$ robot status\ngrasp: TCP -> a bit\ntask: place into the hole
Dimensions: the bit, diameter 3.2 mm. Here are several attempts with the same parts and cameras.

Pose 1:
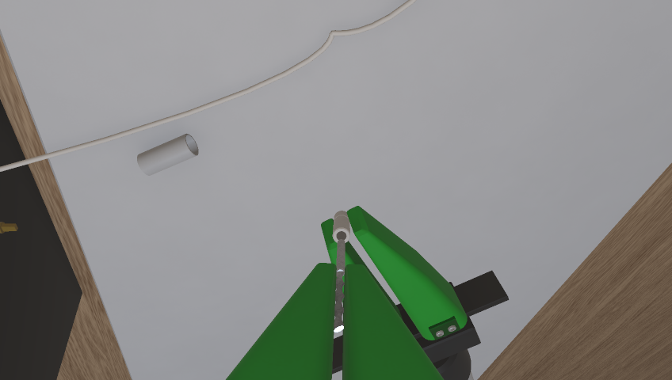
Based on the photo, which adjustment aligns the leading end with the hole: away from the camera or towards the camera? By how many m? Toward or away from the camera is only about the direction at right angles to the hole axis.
Away, 0.0017 m

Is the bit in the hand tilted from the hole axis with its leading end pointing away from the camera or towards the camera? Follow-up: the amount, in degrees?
0 degrees

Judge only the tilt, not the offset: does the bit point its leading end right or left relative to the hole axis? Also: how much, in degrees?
0 degrees

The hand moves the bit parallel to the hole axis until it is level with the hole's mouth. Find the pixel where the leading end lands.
[341, 232]

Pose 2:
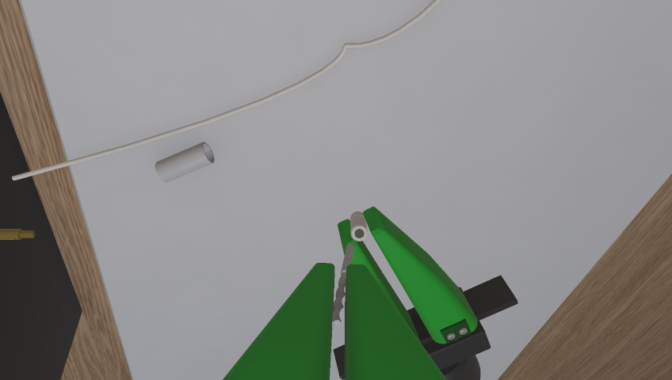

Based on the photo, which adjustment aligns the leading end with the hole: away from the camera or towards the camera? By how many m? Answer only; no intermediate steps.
Away, 0.0009 m

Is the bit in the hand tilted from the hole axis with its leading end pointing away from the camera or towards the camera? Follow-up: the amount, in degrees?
Away, 1 degree

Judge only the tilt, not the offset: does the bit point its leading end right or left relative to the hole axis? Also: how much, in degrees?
Right, 5 degrees

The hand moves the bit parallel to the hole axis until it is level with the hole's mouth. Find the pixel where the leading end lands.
[350, 232]

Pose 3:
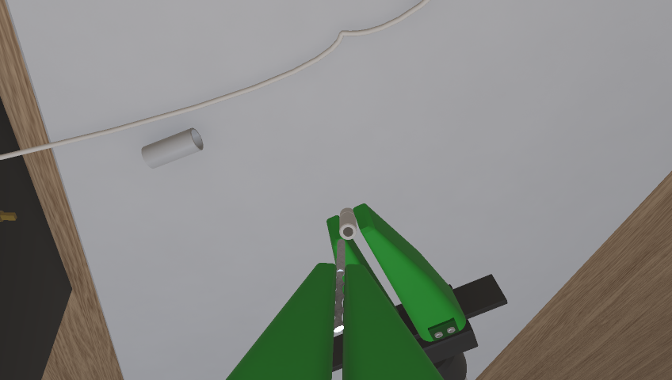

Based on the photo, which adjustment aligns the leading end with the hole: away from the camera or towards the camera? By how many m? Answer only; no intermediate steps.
Away, 0.0003 m

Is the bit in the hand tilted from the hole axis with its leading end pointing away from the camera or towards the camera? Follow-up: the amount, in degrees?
Towards, 1 degree

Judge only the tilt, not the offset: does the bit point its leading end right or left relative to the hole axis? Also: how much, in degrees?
0 degrees

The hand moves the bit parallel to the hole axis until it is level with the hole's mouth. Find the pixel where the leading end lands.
[341, 231]

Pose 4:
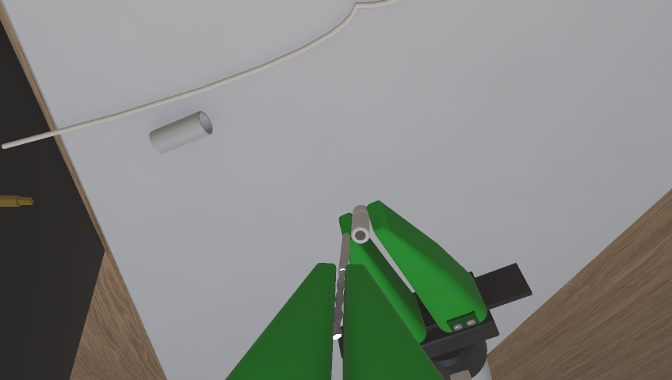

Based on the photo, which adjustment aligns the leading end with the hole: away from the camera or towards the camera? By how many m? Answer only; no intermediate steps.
Away, 0.0001 m

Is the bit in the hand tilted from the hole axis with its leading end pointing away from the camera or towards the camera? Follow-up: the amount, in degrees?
0 degrees

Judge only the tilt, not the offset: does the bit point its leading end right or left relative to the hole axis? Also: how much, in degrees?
0 degrees

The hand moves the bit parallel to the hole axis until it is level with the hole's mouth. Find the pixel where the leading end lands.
[346, 234]
